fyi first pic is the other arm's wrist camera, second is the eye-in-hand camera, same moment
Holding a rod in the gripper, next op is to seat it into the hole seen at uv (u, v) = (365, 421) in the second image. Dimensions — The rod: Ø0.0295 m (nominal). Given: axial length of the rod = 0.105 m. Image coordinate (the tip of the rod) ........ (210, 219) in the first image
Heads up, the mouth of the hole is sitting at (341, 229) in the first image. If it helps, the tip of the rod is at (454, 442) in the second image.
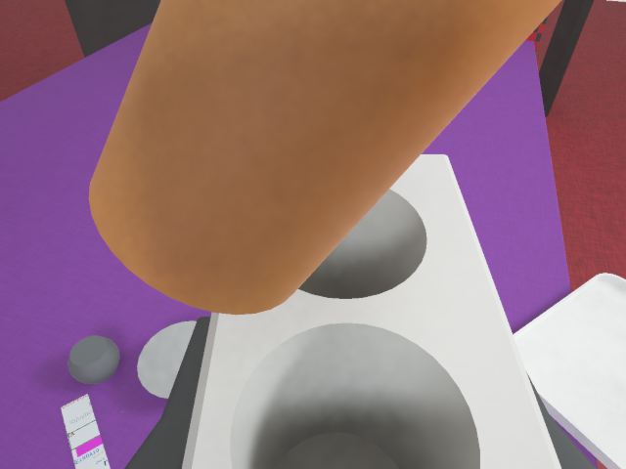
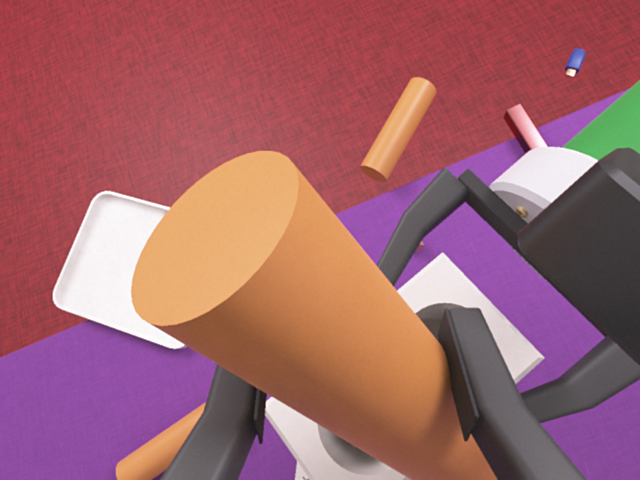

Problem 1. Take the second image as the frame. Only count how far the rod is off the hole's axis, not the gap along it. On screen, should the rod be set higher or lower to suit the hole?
higher
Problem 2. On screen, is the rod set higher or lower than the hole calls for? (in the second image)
lower
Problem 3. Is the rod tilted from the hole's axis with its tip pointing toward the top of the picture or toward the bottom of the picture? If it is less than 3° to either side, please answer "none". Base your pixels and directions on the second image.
Down
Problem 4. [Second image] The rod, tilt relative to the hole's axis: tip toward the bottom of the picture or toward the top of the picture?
Down
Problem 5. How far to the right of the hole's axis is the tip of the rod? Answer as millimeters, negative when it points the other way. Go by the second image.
26
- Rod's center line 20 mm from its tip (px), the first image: (288, 96)
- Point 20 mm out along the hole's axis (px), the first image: (346, 142)
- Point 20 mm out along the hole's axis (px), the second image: (363, 428)
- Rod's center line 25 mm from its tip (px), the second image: (422, 414)
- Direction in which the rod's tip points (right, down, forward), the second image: [0.52, 0.57, 0.63]
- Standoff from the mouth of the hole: 20 mm
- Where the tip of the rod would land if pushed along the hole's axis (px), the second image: (444, 433)
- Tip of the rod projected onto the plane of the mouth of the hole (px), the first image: (231, 307)
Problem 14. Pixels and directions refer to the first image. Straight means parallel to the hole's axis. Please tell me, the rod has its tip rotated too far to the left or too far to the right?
Too far to the left.
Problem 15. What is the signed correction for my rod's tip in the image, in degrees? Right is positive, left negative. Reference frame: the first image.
34°
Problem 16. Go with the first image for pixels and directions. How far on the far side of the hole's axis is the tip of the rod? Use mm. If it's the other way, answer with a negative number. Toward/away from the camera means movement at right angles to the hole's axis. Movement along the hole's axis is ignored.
-17
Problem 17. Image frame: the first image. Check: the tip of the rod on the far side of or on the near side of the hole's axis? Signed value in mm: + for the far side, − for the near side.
-17
